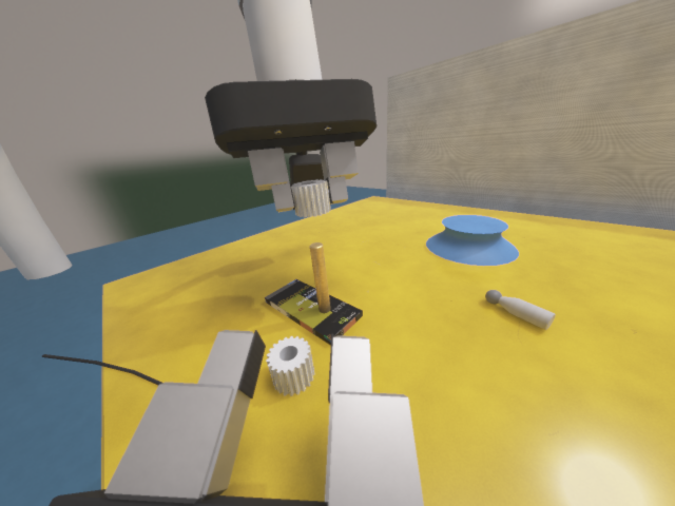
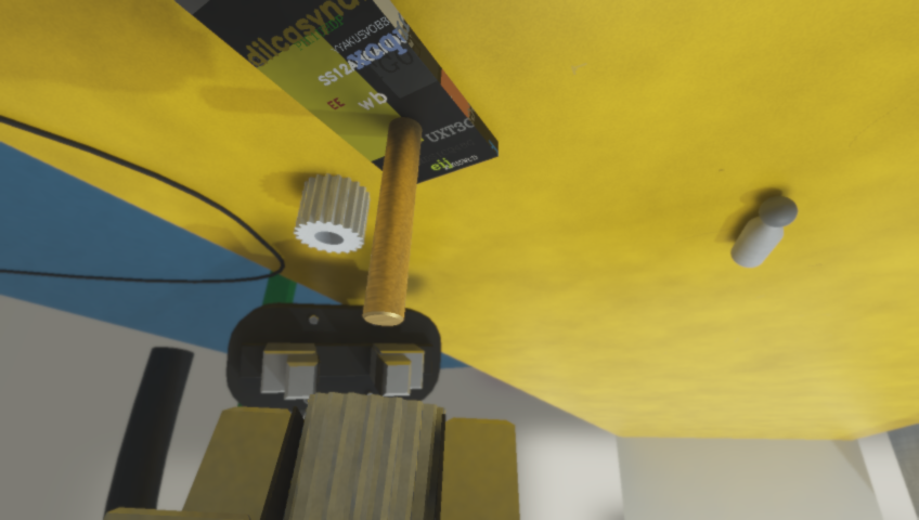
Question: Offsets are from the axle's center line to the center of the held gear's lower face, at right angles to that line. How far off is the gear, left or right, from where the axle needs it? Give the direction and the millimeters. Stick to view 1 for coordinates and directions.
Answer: 1.4 mm right
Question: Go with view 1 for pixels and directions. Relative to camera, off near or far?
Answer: Far
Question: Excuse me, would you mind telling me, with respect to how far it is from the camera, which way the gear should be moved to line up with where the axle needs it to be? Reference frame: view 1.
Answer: Nearer the camera
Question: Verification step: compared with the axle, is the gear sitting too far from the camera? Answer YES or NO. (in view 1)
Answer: YES
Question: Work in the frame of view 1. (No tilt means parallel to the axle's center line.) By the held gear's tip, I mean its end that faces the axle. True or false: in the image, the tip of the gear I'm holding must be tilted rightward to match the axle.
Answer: False
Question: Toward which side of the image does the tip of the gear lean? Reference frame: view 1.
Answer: Right
